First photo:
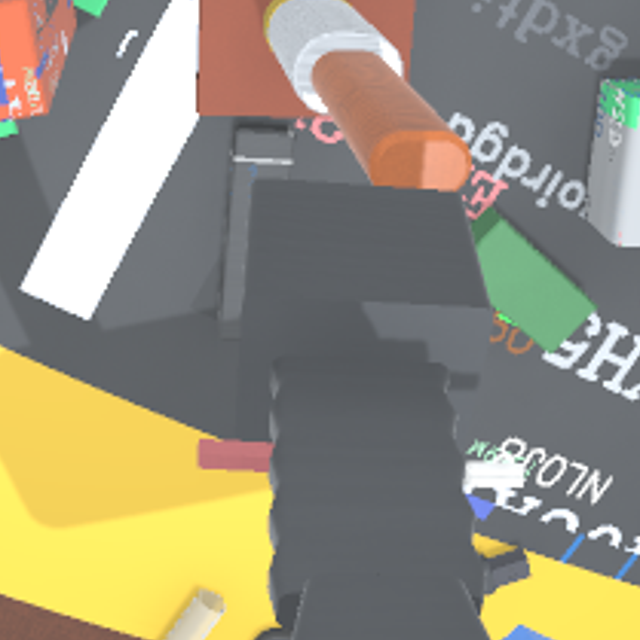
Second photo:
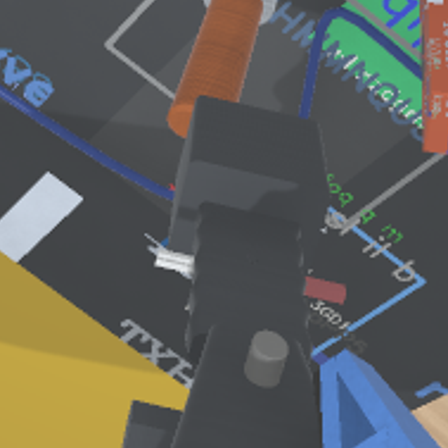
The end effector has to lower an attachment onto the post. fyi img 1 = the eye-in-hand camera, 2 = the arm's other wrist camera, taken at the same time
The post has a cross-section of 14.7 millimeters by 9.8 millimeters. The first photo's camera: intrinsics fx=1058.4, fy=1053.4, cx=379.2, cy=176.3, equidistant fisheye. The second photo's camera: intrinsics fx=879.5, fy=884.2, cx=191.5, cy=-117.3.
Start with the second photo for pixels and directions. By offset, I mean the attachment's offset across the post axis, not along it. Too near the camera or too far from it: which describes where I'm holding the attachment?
Too near the camera.
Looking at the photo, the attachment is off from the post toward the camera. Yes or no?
Yes
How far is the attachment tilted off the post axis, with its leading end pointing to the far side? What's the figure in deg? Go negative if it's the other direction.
11
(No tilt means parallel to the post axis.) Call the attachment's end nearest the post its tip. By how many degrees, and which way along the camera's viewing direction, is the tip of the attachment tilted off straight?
11° away from the camera
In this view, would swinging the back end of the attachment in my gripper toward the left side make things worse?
No
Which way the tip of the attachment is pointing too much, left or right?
It points too much to the left.
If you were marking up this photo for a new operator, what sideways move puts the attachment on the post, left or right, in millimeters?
Left, 12 mm
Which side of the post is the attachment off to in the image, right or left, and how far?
Right, 12 mm
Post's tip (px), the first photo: (422, 167)
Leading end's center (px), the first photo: (349, 255)
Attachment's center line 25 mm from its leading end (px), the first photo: (360, 386)
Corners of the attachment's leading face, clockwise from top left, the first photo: (250, 175), (465, 190), (439, 326), (241, 315)
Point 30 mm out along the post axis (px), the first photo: (490, 253)
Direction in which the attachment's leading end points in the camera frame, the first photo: [-0.07, -0.50, 0.86]
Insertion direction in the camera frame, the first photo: [-0.21, -0.32, 0.92]
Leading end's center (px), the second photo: (247, 152)
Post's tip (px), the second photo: (197, 127)
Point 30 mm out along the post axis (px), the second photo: (165, 228)
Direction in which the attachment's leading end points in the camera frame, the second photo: [0.06, -0.26, 0.96]
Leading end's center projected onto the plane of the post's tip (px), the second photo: (255, 116)
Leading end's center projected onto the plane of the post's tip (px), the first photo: (333, 221)
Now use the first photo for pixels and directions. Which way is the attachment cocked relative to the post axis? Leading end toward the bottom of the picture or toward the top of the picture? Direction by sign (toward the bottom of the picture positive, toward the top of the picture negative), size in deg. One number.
-11
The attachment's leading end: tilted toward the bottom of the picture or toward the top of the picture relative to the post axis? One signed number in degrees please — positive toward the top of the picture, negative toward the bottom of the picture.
11
